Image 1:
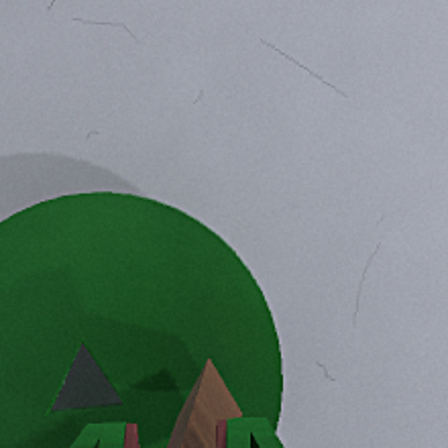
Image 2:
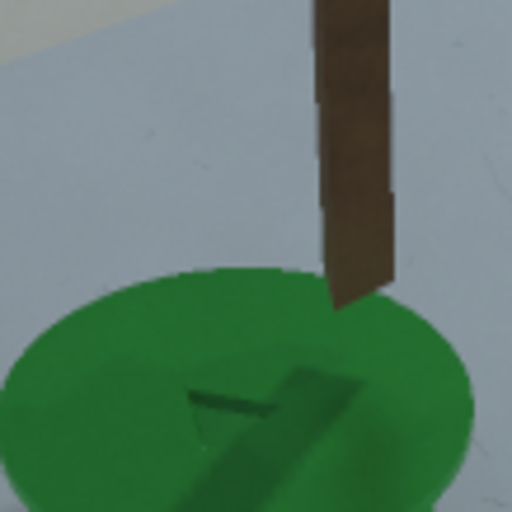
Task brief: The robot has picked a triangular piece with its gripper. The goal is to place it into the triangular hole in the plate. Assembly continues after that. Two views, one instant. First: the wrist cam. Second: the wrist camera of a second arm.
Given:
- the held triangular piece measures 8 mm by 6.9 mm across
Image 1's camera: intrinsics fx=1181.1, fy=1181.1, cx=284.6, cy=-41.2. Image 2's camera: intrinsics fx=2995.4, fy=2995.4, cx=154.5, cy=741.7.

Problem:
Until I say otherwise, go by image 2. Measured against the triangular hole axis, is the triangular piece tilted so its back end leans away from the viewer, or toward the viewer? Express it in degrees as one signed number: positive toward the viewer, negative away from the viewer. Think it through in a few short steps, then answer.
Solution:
If it were straight, the triangular piece would be seen about 55° from end-on
It's seen about 54° from end-on
Its back end leans 55 - 54 = 1° toward the viewer, so its leading end points away from the viewer
Answer: 1

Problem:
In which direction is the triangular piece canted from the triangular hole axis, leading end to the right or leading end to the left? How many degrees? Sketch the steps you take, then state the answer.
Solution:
Leading end at [350, 286]
30 mm back along its center line: [341, 29]
If it were straight, that would be at [347, 26]
The difference has a component of 5.5 px to the left
At about 10.52 px/mm, that's 5.5 / 10.52 = 0.5 mm
Its back end leans asin(0.5 / 30) = 1° that way, so its leading end points to the right
Answer: 1 degree right

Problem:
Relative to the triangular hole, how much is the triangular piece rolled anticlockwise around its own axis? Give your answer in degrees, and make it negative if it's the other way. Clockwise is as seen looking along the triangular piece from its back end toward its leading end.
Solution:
-3

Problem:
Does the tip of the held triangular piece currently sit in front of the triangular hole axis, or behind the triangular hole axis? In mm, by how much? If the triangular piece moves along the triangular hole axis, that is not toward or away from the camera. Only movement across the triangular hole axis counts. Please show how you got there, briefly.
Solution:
Image 2: leading end at [350, 286], triangular hole at [224, 415]
Image 1: leading end at [209, 395], triangular hole at [85, 387]
Let g be the gap along the axis, d the offset away from image 2's camera, and s the offset to the right in image 2
s ≈ 13.3 mm
In image 2 it looks 12.4 mm out along the axis: 0.79 g + 0.61 d - 0.02 s = 12.4
In image 1 it looks -7.1 mm out along the axis: 0.26 g - 0.96 d + 0.04 s = -7.1
Solving: g = 8.2 mm, d = 10.2 mm
Answer: 10.2 mm behind
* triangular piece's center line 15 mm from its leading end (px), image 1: [200, 428]
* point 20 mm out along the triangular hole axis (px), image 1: [58, 429]
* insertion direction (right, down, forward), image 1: [-0.02, 0.12, 0.99]
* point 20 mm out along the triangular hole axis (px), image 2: [216, 251]
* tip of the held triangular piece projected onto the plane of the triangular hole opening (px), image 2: [351, 350]
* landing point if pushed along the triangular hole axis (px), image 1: [212, 380]
